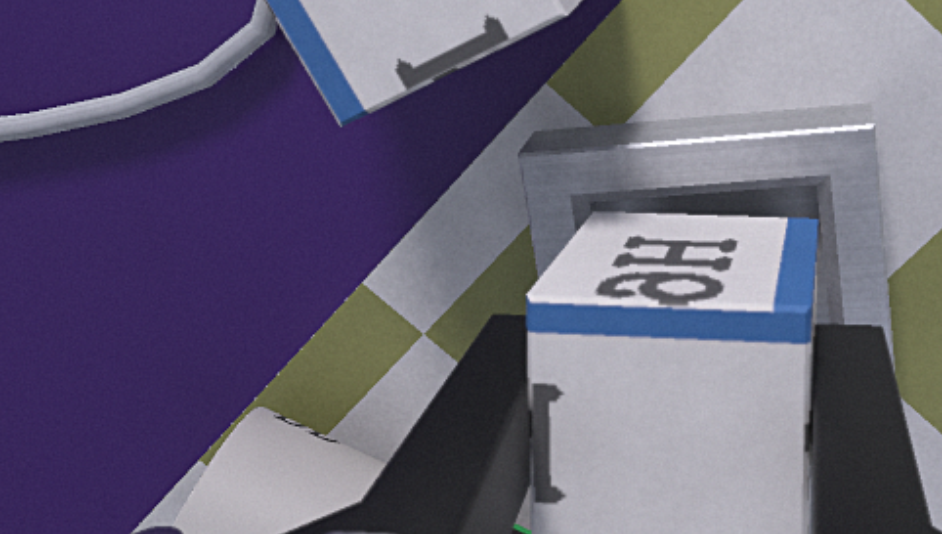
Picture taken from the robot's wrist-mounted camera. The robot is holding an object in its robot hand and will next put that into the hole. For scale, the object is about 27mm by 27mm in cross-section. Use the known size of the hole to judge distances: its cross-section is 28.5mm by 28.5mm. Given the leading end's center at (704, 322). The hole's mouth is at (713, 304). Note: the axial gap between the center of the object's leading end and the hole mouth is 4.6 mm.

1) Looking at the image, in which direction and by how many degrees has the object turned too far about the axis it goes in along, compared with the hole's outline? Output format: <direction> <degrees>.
clockwise 6

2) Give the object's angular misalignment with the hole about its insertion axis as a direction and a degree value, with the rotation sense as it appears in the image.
clockwise 6 deg

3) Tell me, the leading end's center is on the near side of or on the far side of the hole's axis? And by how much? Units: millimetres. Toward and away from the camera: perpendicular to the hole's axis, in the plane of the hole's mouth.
0.1 mm to the far side

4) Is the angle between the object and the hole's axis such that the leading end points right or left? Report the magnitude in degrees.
3° right

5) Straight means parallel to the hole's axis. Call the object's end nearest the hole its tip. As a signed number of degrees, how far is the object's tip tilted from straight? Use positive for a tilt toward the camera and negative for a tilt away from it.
-7°

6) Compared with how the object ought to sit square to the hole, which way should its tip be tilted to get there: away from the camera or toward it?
Toward it

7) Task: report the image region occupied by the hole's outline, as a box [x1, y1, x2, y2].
[586, 189, 836, 412]

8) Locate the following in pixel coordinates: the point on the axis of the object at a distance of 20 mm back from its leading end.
(682, 390)

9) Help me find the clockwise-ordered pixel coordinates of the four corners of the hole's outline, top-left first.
(586, 207), (816, 189), (836, 398), (617, 412)

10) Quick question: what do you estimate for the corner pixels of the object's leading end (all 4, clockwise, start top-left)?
(598, 214), (813, 221), (810, 428), (600, 418)

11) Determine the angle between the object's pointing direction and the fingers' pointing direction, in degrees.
7

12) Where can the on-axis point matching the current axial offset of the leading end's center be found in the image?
(710, 322)

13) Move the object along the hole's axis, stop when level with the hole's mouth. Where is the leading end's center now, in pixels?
(708, 304)
